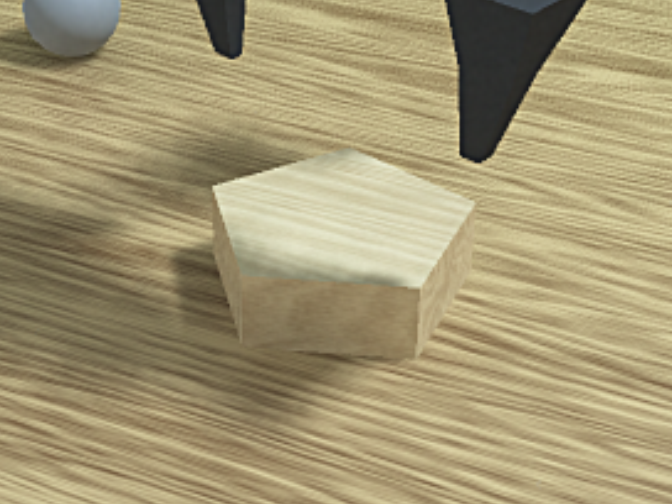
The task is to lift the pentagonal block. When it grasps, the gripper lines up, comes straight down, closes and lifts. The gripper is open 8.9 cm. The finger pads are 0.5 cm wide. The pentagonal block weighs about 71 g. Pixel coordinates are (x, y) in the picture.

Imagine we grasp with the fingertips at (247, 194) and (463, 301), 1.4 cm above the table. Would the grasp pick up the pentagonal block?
Yes.
